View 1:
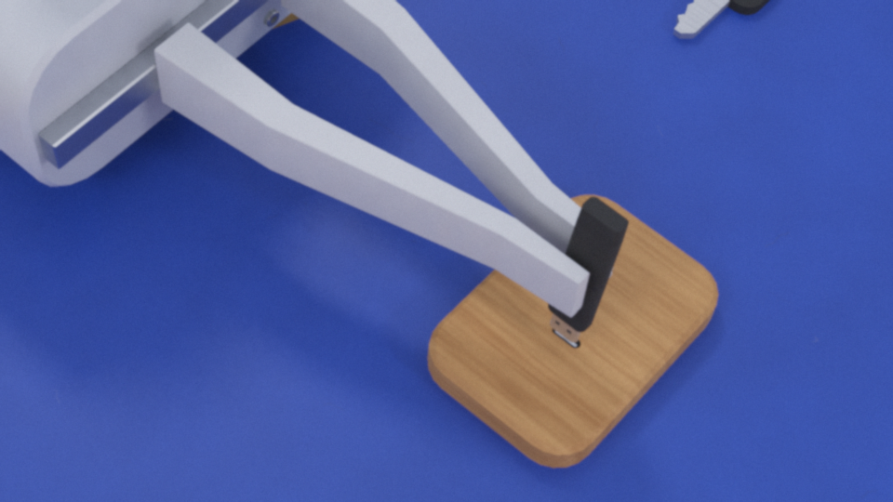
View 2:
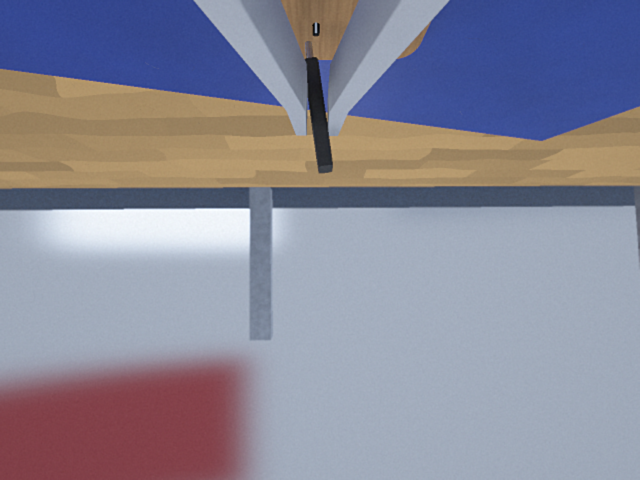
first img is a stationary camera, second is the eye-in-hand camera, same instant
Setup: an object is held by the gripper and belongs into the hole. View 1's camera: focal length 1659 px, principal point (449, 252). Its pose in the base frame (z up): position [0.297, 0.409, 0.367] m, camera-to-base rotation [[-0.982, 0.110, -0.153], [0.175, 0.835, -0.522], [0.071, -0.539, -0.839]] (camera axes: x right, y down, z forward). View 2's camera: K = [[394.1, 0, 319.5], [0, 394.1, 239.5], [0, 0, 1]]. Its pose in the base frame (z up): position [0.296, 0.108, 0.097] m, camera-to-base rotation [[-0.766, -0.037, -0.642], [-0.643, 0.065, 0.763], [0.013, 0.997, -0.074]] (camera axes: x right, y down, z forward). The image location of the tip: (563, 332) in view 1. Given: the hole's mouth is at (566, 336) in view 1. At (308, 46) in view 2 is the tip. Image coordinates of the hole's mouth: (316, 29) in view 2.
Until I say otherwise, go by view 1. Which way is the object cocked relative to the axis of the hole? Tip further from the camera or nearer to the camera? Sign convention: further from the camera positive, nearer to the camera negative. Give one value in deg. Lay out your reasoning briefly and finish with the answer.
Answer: If it were straight, the object would be seen about 31° from end-on
It's seen about 37° from end-on
Its tail end leans 37 - 31 = 6° further from the camera, so its tip points nearer to the camera
Final answer: -6
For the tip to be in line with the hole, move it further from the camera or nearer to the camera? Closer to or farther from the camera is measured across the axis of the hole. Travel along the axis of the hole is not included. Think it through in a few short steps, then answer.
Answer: View 1: tip at (563, 332), hole at (566, 336)
View 2: tip at (308, 46), hole at (316, 29)
Let g be the gap along the axis, d the offset away from view 1's camera, and s the offset to the right in view 1
s ≈ -1.0 mm
In view 1 it looks 0.9 mm out along the axis: 0.51 g + 0.86 d = 0.9
In view 2 it looks 5.5 mm out along the axis: 0.85 g - 0.23 d + 0.48 s = 5.5
Solving: g = 6.3 mm, d = -2.7 mm
Final answer: further
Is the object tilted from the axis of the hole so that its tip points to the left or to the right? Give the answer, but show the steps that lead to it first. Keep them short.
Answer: Tip at (563, 332)
30 mm back along its center line: (589, 258)
If it were straight, that would be at (580, 267)
The difference has a component of 7.0 px to the right
At about 4.32 px/mm, that's 7.0 / 4.32 = 1.6 mm
Its tail end leans asin(1.6 / 30) = 3° that way, so its tip points to the left
Final answer: left
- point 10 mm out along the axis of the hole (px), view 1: (571, 316)
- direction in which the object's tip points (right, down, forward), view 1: [-0.15, 0.61, 0.78]
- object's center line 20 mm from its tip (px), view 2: (315, 99)
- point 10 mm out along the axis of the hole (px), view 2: (316, 55)
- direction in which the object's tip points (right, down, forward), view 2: [-0.14, -0.99, 0.07]
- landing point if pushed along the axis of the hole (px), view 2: (308, 30)
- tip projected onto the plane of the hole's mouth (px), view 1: (560, 344)
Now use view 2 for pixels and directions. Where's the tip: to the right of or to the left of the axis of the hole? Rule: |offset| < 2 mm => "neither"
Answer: left
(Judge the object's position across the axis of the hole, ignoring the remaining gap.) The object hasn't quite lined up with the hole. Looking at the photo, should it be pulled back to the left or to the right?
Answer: It should be pulled back to the right.
